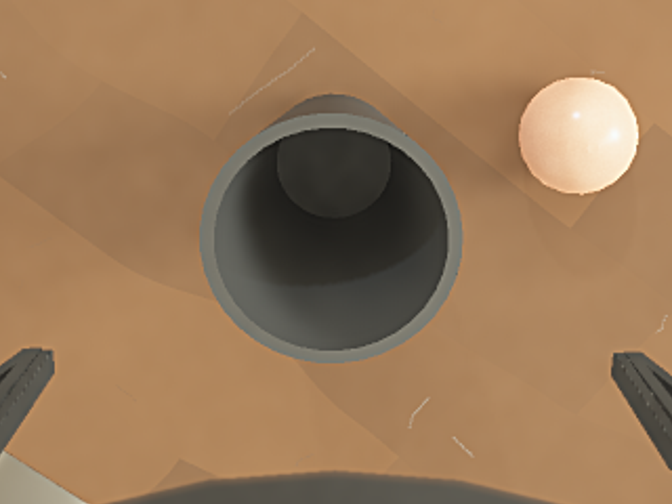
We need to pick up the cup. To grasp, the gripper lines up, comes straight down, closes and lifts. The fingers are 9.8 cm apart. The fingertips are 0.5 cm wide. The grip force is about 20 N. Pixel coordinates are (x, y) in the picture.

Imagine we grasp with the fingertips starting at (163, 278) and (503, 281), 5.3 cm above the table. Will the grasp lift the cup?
No
